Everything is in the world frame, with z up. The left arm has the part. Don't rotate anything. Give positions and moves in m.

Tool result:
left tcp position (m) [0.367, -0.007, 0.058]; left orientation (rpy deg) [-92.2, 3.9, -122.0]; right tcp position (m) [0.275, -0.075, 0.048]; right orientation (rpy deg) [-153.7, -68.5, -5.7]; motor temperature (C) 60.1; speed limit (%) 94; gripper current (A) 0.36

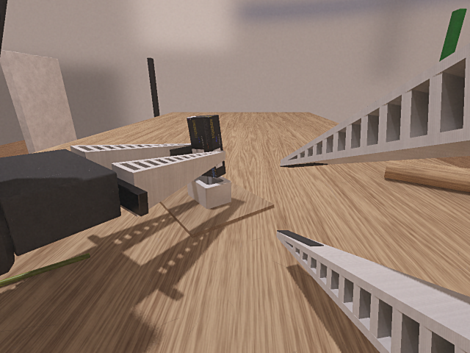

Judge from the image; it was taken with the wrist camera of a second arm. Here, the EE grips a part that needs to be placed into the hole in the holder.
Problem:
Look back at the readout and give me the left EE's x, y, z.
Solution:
[0.367, -0.007, 0.058]
